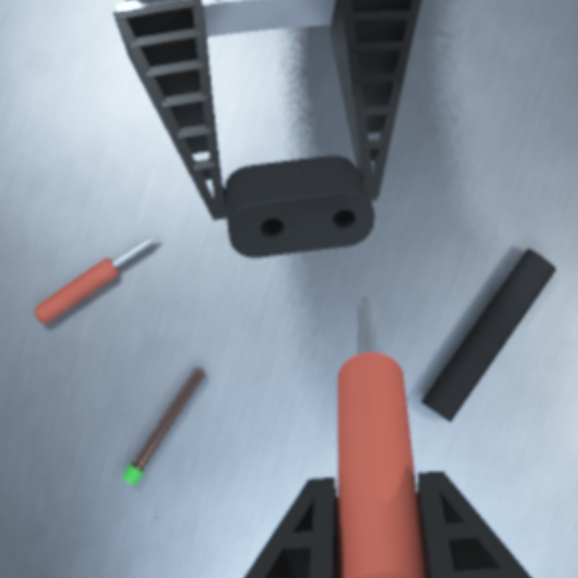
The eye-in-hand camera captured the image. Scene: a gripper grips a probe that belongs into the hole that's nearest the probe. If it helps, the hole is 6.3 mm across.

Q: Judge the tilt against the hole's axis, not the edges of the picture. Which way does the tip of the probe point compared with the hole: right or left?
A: Right
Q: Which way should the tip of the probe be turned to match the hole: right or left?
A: Left
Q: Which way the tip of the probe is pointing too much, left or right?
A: It points too much to the right.
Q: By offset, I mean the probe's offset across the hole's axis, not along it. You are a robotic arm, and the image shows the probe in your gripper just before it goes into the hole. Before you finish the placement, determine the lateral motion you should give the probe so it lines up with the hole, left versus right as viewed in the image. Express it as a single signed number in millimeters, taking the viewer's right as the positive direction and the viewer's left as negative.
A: +1 mm
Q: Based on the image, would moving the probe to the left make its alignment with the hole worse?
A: Yes
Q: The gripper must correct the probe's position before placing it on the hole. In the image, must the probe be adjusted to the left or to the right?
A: To the right
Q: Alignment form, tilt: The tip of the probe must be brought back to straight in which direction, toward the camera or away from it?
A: The tip must be brought back 9° toward the camera.
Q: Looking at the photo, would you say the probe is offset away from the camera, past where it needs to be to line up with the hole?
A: No
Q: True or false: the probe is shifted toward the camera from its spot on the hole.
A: True
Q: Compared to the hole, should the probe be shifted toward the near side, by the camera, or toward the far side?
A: Toward the far side, 2 mm.
